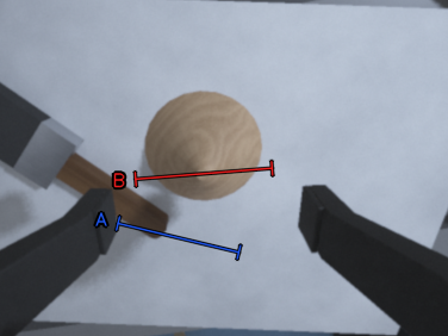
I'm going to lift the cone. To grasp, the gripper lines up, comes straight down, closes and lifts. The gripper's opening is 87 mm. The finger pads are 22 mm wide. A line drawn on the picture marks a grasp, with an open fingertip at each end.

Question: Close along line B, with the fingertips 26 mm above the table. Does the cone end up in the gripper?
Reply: No.
